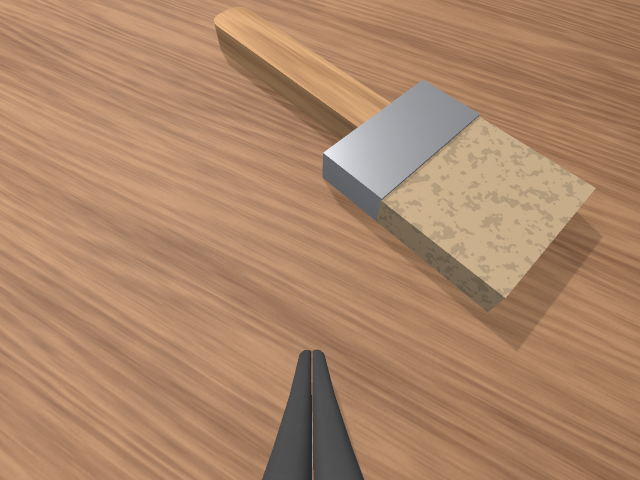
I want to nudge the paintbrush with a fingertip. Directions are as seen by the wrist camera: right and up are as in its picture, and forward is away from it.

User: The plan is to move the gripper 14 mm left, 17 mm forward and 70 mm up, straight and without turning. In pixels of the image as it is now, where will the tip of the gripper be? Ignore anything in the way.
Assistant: [269, 113]

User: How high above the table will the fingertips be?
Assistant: 25 mm

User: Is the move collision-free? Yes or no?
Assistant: Yes
